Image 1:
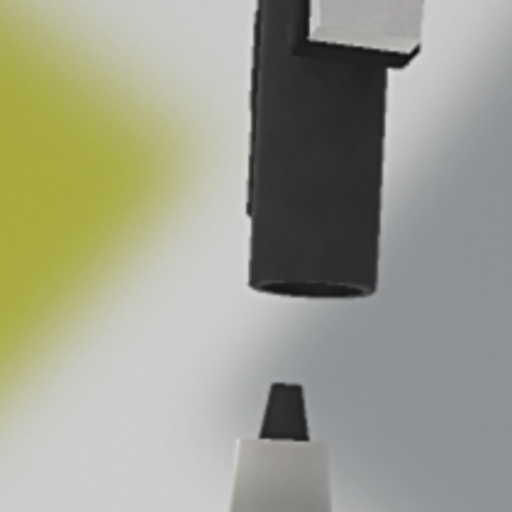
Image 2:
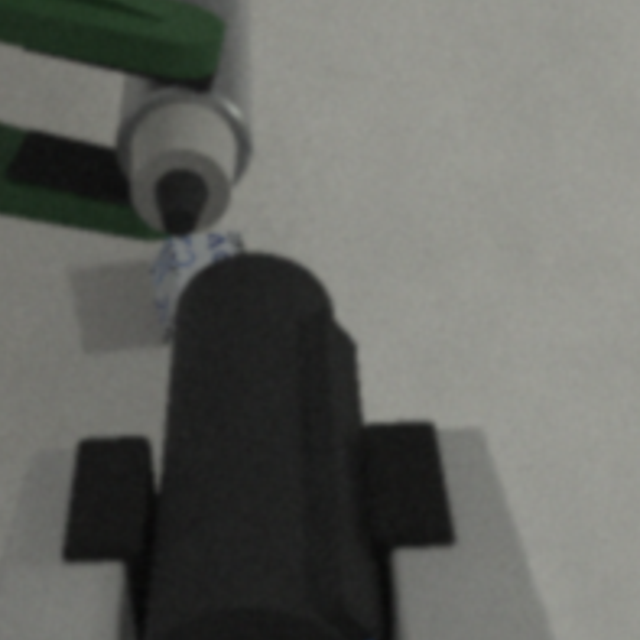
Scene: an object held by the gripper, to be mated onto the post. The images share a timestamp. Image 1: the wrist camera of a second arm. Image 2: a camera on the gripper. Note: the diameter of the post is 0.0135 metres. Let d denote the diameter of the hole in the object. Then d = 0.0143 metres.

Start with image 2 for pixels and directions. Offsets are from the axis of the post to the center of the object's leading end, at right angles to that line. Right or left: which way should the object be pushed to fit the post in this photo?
It should be pushed to the left.
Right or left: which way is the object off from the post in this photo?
It's off to the right.
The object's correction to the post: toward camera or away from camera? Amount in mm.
Toward camera, 3.8 mm.
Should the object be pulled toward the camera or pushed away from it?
pulled
